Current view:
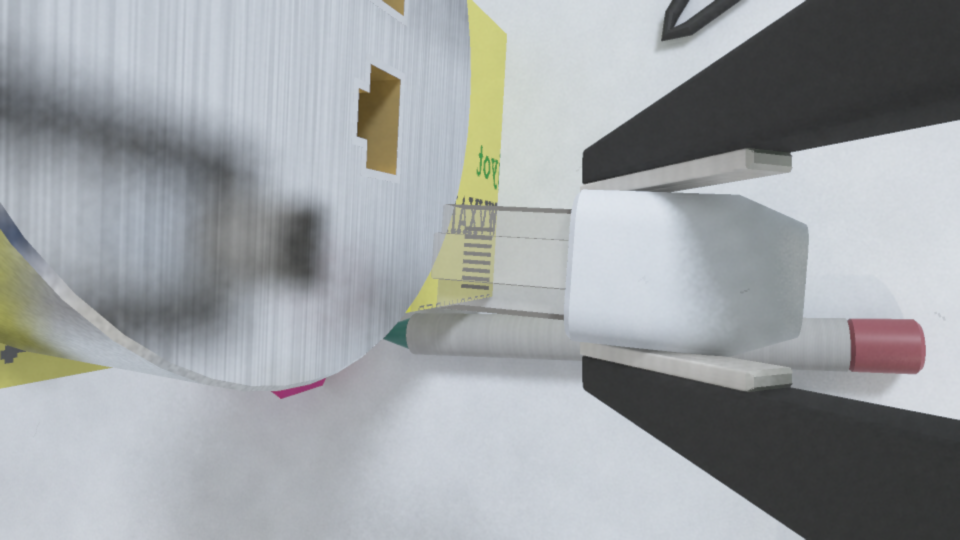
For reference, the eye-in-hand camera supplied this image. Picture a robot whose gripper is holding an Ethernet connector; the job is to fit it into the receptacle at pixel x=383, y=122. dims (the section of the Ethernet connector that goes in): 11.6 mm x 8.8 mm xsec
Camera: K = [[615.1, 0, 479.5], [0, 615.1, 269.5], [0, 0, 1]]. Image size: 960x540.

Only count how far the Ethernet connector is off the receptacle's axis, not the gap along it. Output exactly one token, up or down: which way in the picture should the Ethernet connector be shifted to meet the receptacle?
up
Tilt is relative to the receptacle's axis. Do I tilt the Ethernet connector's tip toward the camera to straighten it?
No.
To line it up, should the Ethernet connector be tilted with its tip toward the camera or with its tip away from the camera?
Tilt it 3.9° with its tip away from the camera.
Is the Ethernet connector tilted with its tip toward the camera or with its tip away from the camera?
It's tilted 3.9° with its tip toward the camera.
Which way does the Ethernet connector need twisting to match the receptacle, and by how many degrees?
Counterclockwise, 1.7°
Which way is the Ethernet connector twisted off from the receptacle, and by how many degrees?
Clockwise, 1.7°
